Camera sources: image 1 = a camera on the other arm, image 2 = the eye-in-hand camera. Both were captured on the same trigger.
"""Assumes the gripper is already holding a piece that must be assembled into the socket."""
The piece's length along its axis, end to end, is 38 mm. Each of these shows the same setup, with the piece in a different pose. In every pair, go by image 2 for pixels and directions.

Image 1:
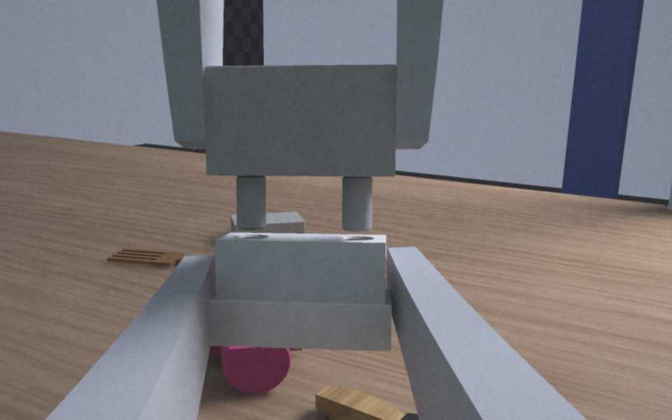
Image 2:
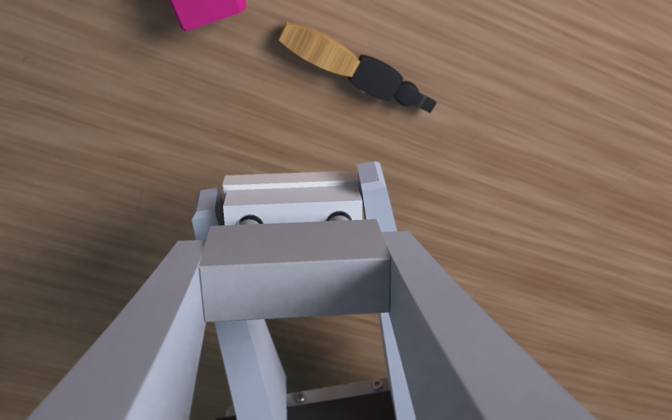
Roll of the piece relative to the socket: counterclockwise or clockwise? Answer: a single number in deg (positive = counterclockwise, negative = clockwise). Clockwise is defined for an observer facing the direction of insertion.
0
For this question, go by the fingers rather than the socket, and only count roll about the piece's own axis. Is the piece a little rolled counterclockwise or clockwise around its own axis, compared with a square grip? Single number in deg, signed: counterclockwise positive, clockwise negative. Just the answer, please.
0
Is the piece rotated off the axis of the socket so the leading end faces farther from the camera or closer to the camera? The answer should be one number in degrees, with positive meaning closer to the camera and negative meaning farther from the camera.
0
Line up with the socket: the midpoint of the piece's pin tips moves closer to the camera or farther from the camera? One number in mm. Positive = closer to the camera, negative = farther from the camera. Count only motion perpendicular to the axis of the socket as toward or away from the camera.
0.0
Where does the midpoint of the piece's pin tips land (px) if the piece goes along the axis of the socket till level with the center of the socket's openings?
(294, 225)
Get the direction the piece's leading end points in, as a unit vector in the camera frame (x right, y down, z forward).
[-0.08, -0.35, 0.93]

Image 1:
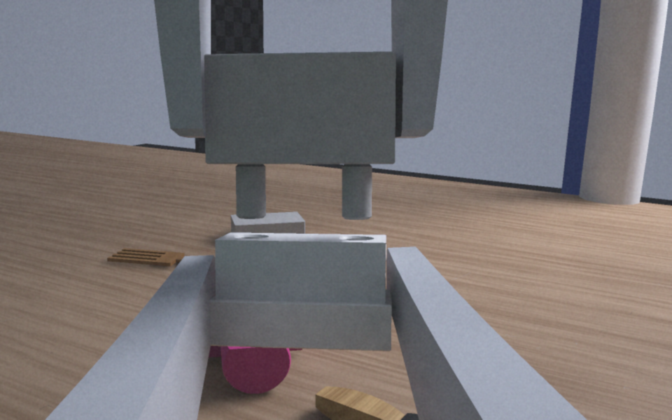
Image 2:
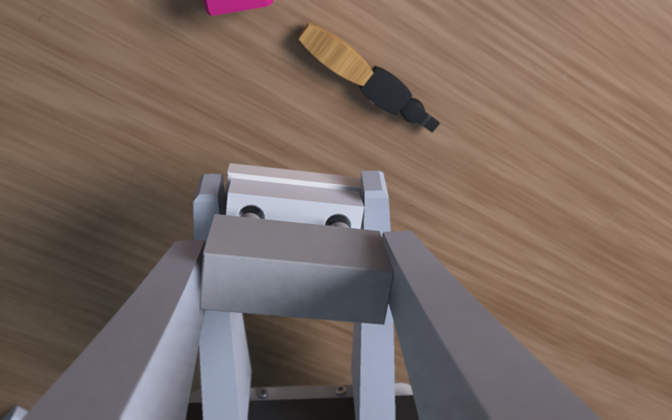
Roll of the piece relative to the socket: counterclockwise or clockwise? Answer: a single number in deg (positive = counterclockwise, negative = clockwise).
0
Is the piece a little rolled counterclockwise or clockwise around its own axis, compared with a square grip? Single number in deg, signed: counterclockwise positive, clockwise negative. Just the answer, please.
-9
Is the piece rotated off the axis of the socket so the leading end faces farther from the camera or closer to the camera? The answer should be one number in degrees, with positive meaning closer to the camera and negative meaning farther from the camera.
0
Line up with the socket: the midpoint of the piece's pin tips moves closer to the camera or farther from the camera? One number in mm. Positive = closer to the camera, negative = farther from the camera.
0.1
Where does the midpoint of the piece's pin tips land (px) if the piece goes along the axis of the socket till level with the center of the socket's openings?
(294, 222)
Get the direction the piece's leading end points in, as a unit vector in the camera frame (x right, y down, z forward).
[-0.08, -0.35, 0.93]

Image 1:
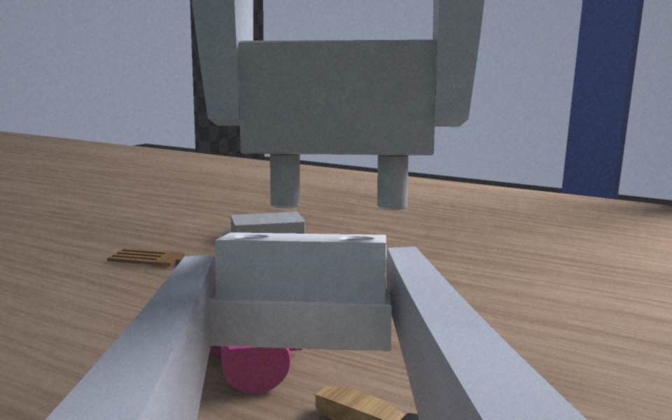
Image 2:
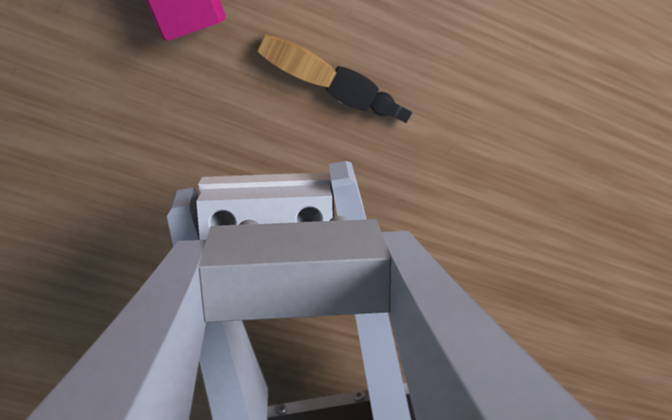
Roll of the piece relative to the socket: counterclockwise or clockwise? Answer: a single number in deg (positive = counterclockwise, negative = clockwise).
0
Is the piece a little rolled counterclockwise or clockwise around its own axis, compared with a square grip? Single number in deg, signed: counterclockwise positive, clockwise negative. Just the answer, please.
0
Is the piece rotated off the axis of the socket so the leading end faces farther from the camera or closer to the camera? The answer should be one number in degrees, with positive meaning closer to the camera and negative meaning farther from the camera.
4
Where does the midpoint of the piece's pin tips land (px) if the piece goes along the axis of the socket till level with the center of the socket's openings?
(294, 220)
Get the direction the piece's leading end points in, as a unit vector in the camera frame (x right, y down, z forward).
[-0.08, -0.35, 0.93]

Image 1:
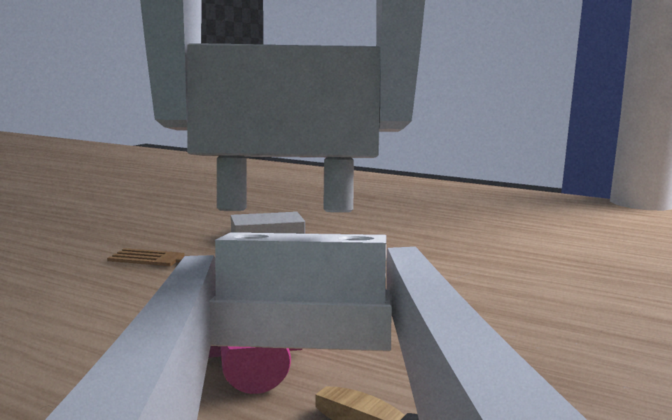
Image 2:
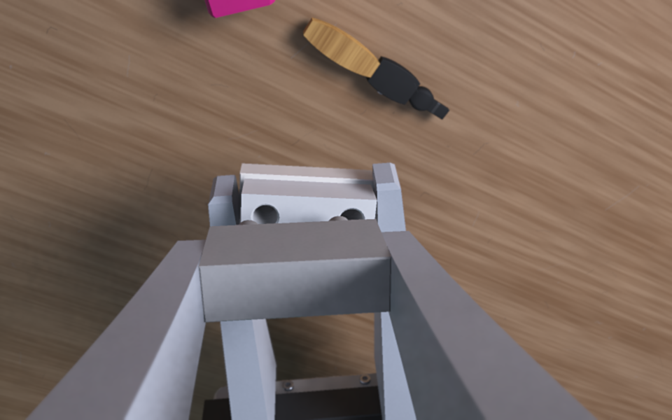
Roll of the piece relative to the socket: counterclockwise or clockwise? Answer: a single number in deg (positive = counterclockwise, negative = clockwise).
5
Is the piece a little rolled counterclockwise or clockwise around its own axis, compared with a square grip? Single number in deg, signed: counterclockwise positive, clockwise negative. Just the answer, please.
0
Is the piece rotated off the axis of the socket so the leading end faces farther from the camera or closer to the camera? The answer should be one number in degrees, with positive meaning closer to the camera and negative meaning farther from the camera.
-1
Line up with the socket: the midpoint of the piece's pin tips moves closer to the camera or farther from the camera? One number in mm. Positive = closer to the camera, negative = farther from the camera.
0.1
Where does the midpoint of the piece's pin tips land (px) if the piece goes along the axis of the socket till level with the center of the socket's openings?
(293, 220)
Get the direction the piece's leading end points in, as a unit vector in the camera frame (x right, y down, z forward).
[-0.09, -0.34, 0.94]

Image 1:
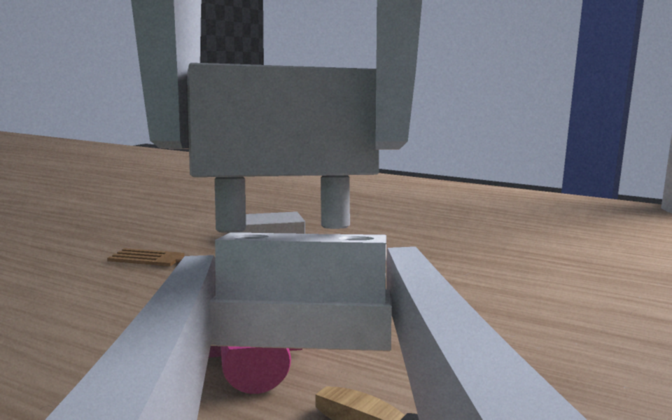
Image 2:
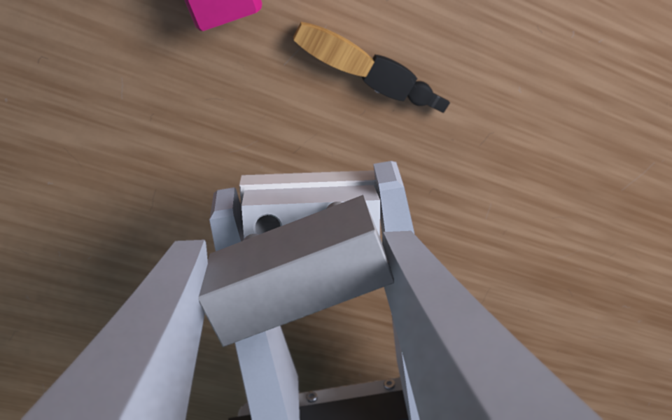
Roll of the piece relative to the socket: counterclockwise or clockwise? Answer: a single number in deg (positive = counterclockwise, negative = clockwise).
20
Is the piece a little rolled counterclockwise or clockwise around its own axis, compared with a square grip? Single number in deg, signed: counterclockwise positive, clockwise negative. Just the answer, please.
20
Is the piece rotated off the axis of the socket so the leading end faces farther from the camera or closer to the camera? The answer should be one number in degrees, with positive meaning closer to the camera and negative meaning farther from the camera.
0
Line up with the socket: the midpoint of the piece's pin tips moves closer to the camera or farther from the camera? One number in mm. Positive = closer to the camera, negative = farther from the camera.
-0.3
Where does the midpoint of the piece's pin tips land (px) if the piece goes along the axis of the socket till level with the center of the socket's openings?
(295, 226)
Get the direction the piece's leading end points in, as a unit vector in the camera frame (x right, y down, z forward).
[-0.07, -0.35, 0.94]
